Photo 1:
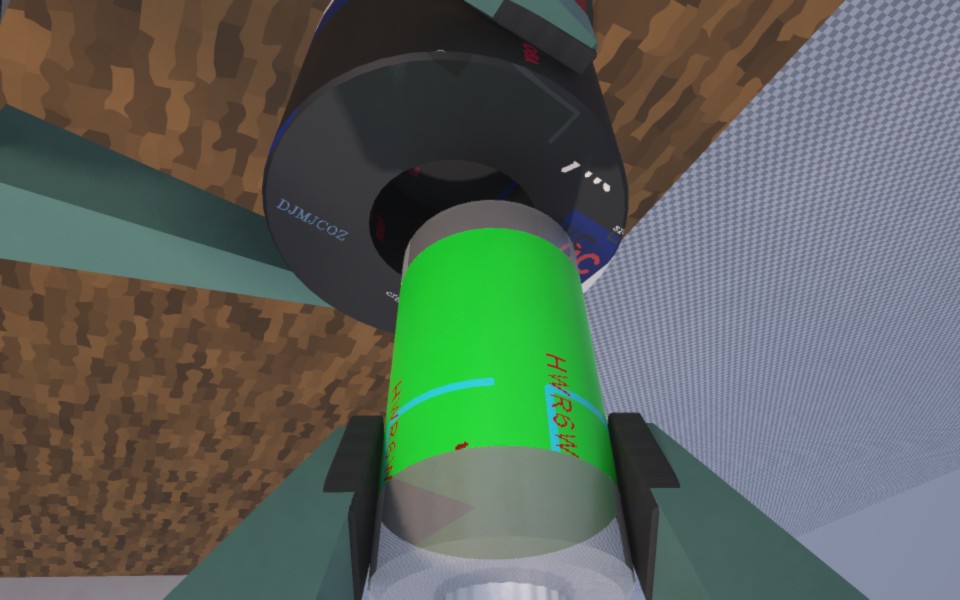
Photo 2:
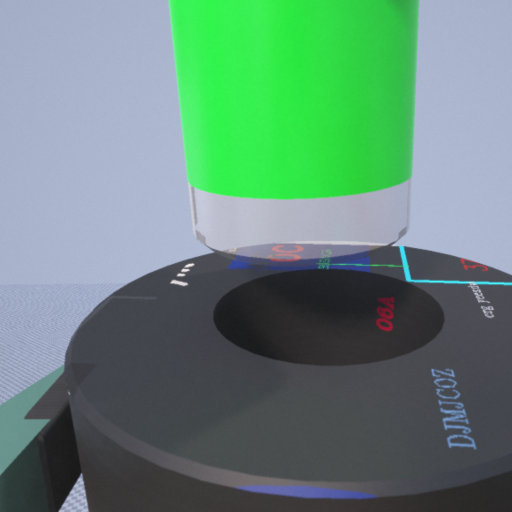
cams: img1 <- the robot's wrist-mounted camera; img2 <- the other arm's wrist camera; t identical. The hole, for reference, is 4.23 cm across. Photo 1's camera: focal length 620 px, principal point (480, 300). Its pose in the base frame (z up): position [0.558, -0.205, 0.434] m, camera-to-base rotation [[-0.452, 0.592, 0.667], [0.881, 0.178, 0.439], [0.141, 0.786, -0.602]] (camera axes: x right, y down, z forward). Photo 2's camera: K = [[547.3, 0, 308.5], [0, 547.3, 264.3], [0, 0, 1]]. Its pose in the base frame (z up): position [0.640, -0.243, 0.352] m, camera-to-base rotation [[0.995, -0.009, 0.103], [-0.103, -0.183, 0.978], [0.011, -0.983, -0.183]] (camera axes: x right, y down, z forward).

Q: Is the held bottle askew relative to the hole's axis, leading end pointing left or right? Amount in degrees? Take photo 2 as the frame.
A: Right, 1 degree
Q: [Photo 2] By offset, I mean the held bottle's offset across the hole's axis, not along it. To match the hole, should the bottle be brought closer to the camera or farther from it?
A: Closer
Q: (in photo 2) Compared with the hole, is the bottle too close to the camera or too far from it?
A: Too far
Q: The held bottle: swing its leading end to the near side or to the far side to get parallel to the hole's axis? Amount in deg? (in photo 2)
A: Near side, 1 degree
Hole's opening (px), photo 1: (453, 231)
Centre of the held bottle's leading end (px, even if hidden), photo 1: (489, 264)
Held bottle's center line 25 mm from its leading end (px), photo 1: (492, 345)
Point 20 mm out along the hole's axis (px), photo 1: (452, 288)
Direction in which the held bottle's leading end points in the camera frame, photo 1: [-0.01, -0.71, 0.70]
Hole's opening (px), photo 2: (328, 307)
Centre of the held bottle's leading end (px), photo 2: (302, 232)
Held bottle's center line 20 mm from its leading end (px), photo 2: (298, 125)
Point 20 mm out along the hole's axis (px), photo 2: (328, 202)
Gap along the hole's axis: 12.4 mm
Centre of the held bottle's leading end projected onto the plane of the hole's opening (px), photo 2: (302, 292)
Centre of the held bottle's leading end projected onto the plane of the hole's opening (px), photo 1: (488, 230)
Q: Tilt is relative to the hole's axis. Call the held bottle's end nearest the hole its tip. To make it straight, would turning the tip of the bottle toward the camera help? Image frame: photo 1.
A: Yes
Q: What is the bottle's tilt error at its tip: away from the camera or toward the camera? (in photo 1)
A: The tip is off by 2° away from the camera.
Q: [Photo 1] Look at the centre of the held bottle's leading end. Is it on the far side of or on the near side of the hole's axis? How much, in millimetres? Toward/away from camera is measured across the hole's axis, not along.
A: Near side, 0.2 mm
